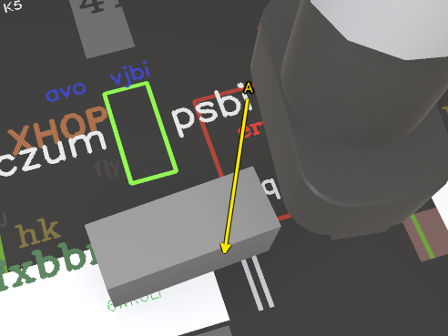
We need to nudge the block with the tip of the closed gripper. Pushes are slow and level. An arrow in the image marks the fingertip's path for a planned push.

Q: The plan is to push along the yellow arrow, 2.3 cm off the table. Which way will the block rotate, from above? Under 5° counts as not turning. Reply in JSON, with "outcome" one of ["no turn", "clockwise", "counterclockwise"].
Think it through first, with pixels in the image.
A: The push goes from [247, 100] to [224, 251].
In the image, it goes mostly down.
The center of mass is at [181, 238]. Projected to the push's height, it's at [182, 234].
The push's line passes right of the center of mass.
Pushing down, right of the center of mass, turns it clockwise.
Answer: {"outcome": "clockwise"}
